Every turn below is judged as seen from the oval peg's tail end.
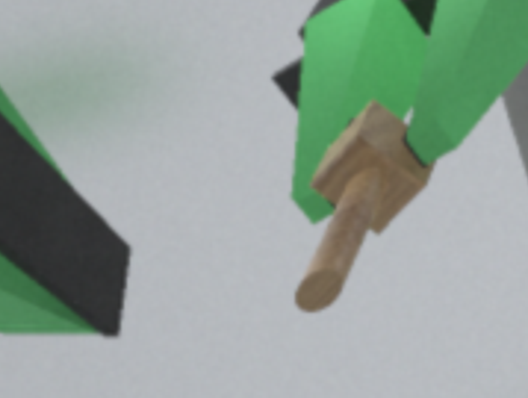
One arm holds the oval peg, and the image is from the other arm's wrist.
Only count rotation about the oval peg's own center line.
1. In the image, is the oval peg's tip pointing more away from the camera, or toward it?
Toward
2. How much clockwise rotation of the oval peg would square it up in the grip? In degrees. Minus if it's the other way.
-18
